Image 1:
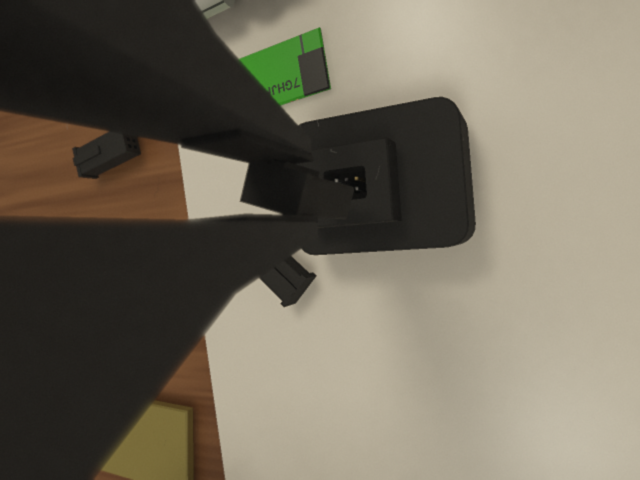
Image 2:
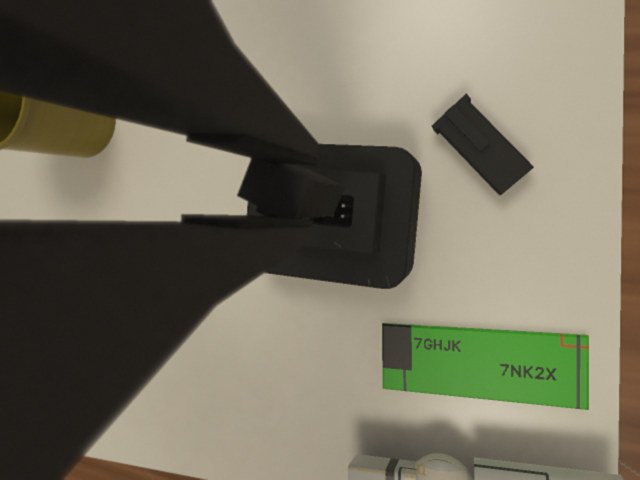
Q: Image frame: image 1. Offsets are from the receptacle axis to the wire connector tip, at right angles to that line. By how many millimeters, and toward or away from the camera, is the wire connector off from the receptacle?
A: 1.4 mm toward the camera.
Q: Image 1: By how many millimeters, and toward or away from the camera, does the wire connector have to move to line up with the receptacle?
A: 1.4 mm away from the camera.
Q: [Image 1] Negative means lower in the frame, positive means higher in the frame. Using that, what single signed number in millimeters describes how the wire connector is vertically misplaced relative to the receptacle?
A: -4.4 mm
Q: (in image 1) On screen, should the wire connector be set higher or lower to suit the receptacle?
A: higher
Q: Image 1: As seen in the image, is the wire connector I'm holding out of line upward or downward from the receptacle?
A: downward
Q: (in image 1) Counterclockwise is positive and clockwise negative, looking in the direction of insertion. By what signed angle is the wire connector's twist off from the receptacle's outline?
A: -20°
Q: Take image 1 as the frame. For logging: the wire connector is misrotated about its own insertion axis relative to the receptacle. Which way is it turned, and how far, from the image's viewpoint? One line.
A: clockwise 20 degrees
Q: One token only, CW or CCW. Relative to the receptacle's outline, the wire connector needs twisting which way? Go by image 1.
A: CCW
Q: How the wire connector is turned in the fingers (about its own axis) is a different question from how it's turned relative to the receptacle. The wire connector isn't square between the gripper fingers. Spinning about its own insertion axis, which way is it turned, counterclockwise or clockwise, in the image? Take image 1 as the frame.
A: clockwise
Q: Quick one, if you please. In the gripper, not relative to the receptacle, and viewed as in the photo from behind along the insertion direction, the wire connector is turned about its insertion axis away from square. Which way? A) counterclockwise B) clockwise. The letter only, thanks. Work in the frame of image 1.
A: B
